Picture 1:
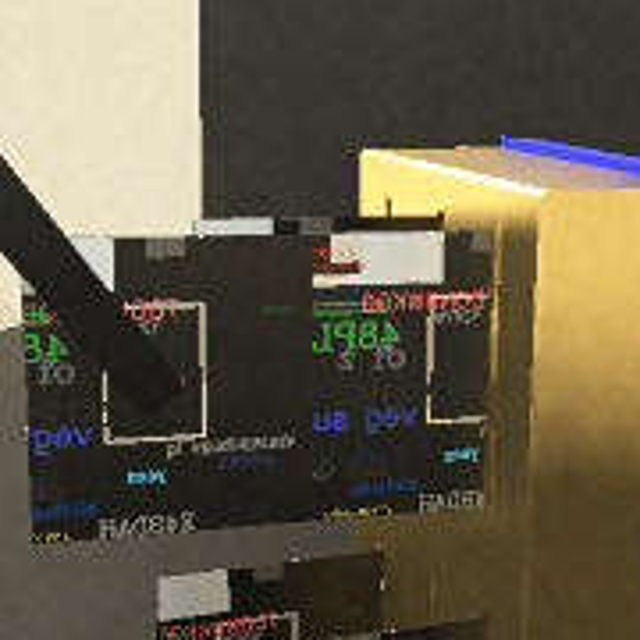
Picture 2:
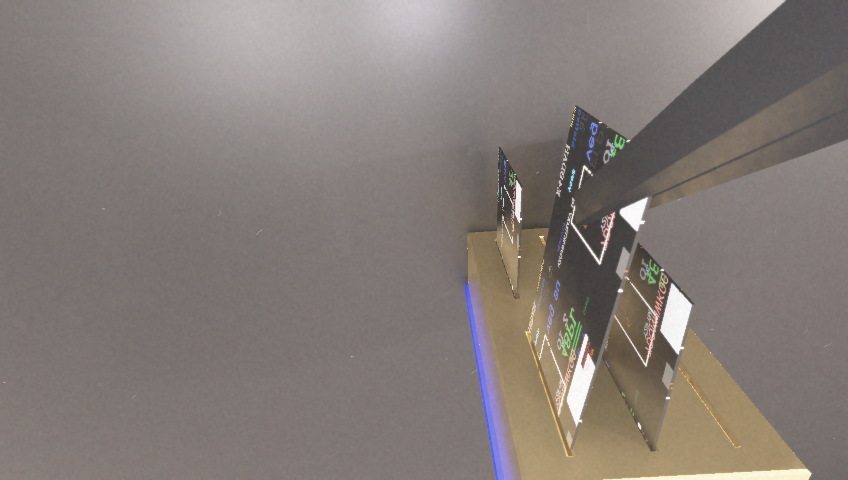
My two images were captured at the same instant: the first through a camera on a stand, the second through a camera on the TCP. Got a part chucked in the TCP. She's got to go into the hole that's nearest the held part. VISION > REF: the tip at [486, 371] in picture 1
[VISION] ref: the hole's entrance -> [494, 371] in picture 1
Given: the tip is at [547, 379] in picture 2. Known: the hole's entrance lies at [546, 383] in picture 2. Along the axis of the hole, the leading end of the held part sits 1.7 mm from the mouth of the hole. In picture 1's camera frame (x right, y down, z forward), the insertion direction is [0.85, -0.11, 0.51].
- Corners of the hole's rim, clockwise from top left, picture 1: [497, 234], [501, 235], [491, 502], [487, 500]
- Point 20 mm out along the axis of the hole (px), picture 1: [401, 378]
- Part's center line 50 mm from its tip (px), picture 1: [230, 384]
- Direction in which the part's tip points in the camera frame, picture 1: [0.91, -0.08, 0.41]
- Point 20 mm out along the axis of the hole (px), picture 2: [550, 338]
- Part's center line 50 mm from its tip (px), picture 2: [578, 252]
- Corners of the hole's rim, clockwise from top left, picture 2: [527, 333], [531, 333], [571, 451], [567, 451]
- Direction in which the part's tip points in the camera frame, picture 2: [-0.06, 0.88, 0.47]
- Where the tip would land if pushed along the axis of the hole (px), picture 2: [546, 383]
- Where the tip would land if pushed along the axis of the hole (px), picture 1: [494, 371]

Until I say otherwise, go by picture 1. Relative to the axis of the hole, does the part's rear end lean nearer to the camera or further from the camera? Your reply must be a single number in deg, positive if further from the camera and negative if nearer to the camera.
+6

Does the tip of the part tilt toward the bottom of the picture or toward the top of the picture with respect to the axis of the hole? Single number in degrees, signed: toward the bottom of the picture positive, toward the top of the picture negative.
+1

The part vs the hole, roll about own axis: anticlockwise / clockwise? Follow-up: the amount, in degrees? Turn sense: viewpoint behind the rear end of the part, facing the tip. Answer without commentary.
0°
